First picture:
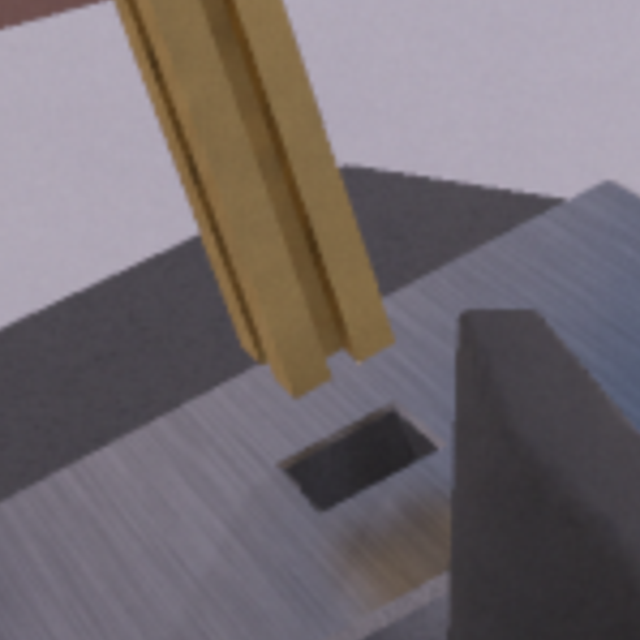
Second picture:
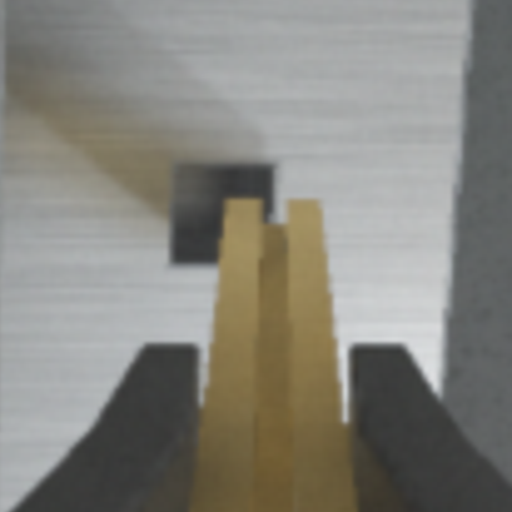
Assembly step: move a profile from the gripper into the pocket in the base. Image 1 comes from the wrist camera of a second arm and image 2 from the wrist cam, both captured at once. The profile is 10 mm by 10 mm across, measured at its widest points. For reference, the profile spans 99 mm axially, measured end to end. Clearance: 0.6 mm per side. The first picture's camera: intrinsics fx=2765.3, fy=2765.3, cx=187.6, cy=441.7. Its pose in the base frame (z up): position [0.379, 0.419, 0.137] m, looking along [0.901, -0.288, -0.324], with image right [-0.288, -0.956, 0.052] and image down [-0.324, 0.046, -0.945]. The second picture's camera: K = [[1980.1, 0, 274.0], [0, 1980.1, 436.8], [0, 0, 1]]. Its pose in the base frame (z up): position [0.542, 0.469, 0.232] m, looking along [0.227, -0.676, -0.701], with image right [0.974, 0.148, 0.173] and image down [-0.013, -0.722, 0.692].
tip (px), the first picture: (318, 345)
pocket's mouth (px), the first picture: (359, 455)
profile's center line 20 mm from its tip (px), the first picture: (252, 156)
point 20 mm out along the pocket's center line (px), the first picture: (271, 256)
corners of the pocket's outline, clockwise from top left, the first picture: (281, 464), (392, 404), (440, 445), (323, 508)
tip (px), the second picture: (274, 244)
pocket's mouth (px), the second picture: (224, 216)
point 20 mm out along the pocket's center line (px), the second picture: (262, 253)
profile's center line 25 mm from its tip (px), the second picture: (274, 300)
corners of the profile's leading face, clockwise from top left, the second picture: (227, 199), (320, 198), (321, 289), (228, 290)
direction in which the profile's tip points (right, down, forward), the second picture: [0.00, -0.31, 0.95]
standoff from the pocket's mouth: 0.9 cm
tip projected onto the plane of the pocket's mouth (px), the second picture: (256, 228)
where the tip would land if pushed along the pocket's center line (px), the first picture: (357, 434)
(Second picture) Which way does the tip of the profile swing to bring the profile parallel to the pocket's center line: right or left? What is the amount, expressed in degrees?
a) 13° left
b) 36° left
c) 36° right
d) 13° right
a
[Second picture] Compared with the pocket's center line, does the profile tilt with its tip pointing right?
yes
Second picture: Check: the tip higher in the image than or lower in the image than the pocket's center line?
lower
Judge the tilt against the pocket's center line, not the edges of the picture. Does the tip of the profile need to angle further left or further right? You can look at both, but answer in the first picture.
Further right
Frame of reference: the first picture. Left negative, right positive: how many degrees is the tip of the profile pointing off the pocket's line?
-3°
